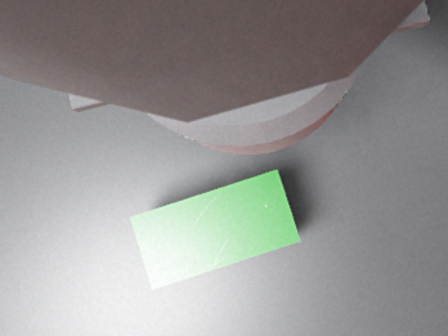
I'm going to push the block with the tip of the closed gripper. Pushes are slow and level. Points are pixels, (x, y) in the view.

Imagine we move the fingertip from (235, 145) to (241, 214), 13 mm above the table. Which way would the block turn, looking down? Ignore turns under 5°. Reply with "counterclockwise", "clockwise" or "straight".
clockwise
